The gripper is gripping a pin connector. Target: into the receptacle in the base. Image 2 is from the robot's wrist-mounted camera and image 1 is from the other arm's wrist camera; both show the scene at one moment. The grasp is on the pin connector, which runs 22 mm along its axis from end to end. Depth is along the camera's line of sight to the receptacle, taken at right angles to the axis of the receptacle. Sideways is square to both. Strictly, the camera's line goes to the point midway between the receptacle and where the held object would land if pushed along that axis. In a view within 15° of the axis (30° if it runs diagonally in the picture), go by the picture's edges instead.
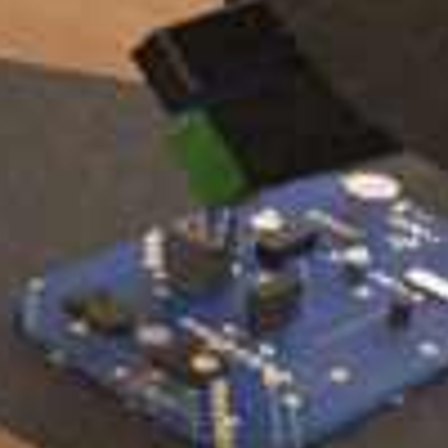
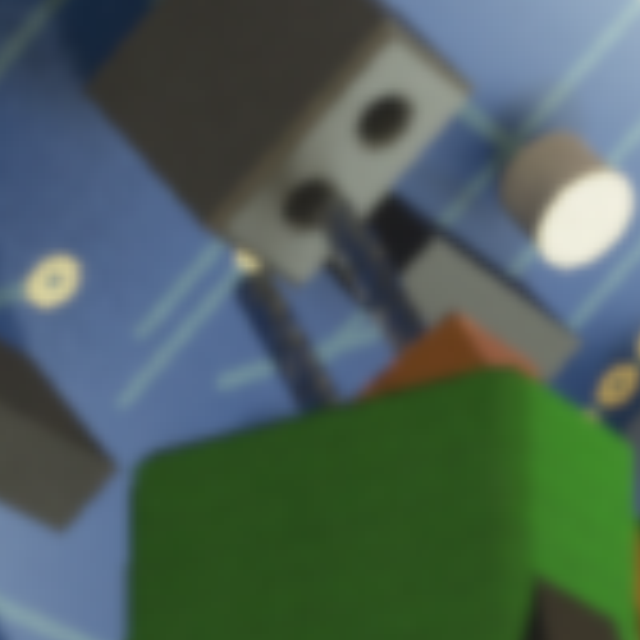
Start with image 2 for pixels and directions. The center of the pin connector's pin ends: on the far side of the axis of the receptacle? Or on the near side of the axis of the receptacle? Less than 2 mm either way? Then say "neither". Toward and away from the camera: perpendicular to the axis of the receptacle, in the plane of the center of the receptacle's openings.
neither

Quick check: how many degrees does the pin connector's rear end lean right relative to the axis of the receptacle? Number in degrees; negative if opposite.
-9

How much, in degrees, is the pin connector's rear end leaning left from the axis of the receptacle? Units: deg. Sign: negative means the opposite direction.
+9

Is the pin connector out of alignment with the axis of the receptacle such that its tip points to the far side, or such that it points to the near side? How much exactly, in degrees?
1° to the near side

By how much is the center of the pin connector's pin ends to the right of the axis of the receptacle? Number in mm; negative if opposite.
-3.1
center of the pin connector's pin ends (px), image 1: (218, 235)
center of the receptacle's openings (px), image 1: (201, 230)
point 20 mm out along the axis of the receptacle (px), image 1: (214, 106)
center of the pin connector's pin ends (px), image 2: (292, 248)
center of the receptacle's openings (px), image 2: (347, 163)
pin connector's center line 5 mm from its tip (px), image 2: (357, 357)
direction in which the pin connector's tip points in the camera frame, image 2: [-0.42, -0.69, 0.59]
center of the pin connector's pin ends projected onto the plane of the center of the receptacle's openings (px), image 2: (284, 239)
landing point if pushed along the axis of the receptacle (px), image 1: (218, 239)
